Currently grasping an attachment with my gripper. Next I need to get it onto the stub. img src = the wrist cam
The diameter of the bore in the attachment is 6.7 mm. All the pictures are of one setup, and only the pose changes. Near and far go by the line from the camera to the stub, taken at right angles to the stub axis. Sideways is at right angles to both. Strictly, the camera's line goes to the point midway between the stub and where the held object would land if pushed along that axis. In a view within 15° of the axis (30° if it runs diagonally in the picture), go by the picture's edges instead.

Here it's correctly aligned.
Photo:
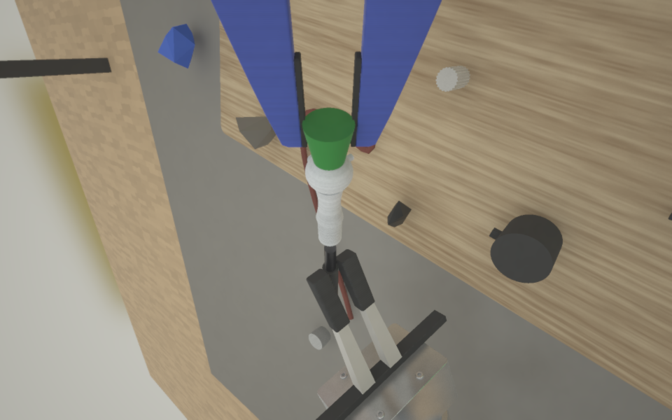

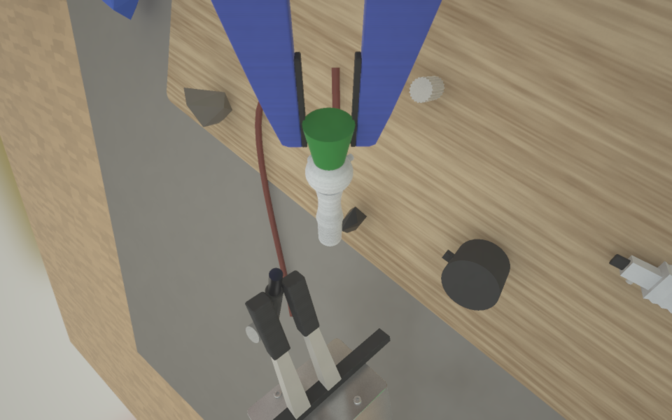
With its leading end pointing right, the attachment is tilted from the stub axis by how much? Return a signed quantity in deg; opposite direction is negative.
+10.6
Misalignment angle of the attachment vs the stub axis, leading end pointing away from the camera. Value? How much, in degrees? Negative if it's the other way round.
-2.0
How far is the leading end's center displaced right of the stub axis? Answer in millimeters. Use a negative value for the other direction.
+20
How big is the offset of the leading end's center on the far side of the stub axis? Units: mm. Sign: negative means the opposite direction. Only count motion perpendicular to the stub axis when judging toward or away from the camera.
+24
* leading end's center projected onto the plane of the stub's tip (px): (329, 238)

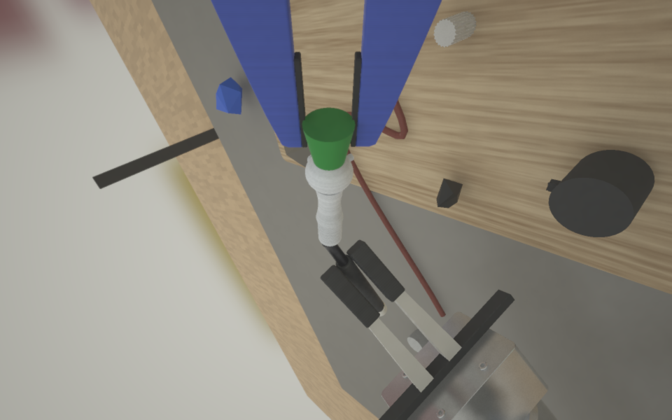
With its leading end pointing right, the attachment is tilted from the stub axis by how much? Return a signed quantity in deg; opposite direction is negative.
-18.3
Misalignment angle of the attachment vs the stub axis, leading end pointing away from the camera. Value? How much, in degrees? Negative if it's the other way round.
+13.8
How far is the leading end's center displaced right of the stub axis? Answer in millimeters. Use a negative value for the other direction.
+2
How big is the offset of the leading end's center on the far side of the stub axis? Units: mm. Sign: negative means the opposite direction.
-2
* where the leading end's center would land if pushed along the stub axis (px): (333, 241)

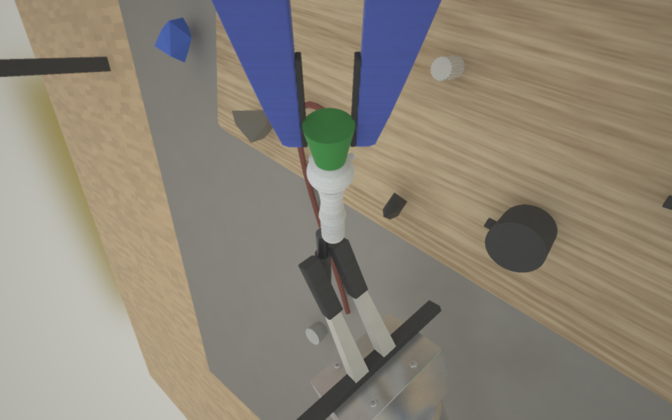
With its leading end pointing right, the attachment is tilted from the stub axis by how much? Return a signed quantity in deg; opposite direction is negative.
+1.3
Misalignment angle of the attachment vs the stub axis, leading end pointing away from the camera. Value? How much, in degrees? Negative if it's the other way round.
+1.6
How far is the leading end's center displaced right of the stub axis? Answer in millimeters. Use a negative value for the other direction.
+5
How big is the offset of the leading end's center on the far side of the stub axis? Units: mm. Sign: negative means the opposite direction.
-4
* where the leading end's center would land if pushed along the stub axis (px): (333, 240)

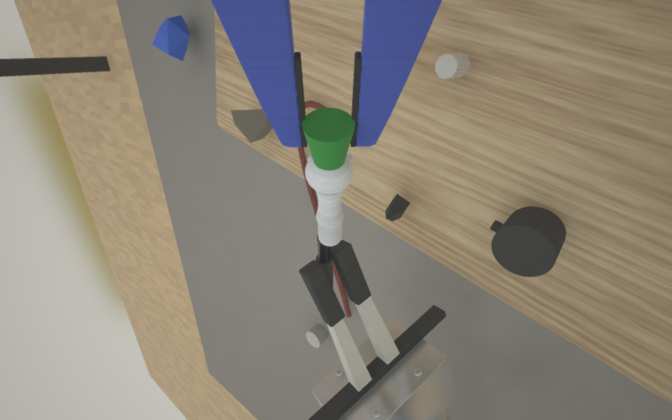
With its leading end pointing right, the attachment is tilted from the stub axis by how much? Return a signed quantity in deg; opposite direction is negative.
0.0
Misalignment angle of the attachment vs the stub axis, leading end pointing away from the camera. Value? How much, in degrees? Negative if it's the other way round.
0.0
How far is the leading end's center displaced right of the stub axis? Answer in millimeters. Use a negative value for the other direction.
+3
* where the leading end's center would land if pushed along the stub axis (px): (330, 237)

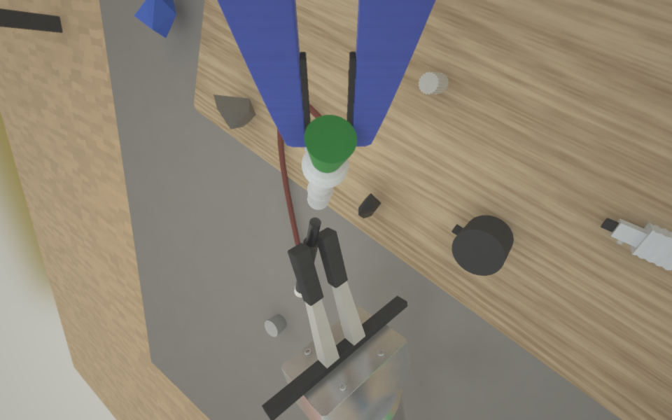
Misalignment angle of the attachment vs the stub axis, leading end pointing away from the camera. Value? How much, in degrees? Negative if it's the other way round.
+21.8
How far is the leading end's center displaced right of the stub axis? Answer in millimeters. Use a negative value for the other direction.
-1
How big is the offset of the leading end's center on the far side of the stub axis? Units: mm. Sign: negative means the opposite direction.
+5
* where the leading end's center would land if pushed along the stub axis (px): (315, 214)

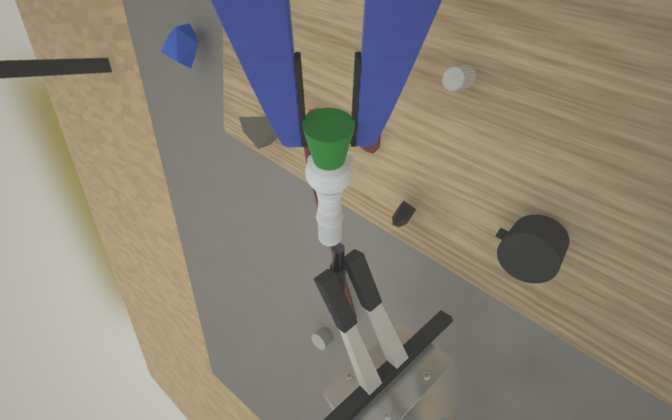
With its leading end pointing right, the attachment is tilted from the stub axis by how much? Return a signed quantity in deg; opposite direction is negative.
0.0
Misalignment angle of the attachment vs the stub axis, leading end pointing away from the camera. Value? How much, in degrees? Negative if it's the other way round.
0.0
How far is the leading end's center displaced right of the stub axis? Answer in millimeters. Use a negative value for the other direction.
-4
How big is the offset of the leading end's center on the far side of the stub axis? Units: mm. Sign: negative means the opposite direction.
+1
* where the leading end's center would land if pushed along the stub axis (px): (330, 247)

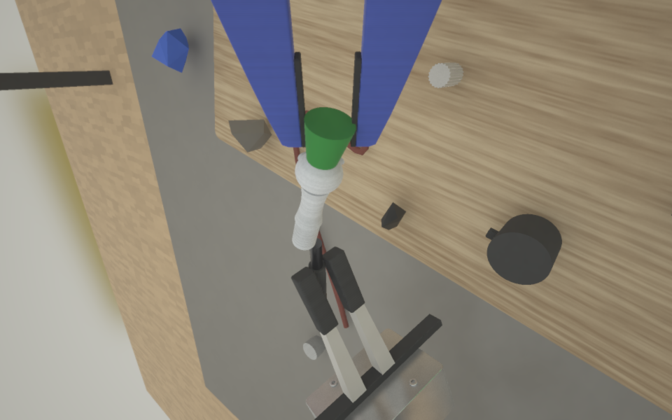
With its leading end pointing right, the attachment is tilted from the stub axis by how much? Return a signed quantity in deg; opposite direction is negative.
-11.1
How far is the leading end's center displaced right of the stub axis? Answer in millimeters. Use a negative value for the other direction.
-5
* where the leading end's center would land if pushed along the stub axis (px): (304, 243)
